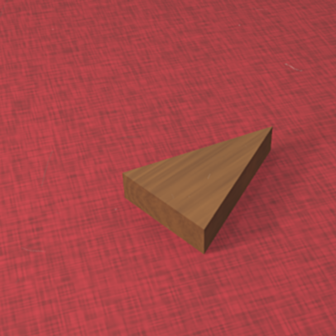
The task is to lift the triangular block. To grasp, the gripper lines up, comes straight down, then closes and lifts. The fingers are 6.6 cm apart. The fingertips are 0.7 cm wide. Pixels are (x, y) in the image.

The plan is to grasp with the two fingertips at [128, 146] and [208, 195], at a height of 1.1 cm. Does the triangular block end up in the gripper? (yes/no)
no
